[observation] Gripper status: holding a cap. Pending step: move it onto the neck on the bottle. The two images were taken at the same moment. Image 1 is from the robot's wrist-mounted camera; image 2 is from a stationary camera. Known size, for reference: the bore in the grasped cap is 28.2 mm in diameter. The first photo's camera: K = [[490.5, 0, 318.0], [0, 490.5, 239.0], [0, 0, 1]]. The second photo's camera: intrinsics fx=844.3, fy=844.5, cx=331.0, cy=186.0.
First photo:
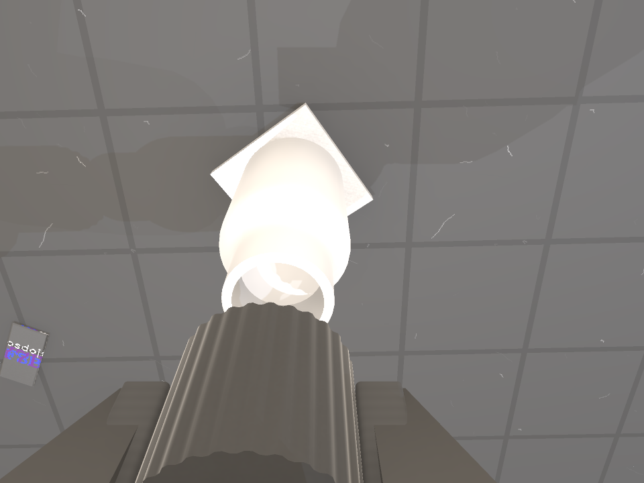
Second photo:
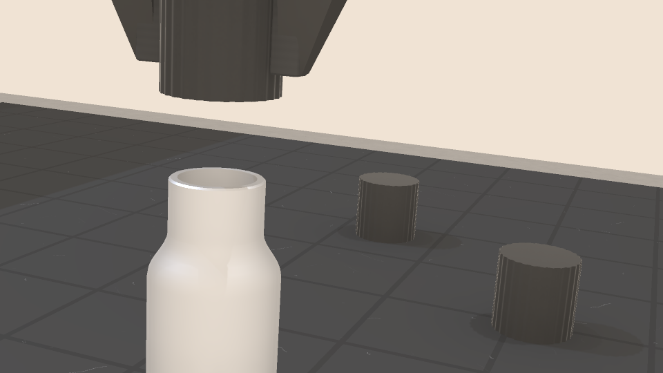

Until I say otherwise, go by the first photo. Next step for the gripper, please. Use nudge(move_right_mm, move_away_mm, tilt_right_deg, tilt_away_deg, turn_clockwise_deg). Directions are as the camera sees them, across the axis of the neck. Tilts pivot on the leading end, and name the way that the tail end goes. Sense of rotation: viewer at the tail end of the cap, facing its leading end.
nudge(0.2, -0.2, 0, 0, 0)

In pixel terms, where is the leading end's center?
(267, 373)

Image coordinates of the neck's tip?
(277, 303)

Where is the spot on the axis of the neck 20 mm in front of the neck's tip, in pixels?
(270, 361)

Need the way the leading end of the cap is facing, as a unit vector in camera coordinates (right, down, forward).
[0.00, -0.45, 0.89]

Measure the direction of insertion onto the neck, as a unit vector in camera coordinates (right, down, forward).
[0.00, -0.46, 0.89]

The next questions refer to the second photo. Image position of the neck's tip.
(217, 177)

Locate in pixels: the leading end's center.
(221, 93)

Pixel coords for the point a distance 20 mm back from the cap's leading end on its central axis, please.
(223, 17)

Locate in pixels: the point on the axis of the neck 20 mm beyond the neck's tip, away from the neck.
(219, 104)

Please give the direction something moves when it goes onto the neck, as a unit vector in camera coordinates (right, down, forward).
[-0.06, 0.97, 0.23]

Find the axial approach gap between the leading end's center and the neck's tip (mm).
23.2 mm

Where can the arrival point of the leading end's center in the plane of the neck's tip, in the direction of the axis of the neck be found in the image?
(218, 177)

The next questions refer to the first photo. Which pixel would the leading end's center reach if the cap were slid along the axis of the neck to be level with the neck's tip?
(276, 303)
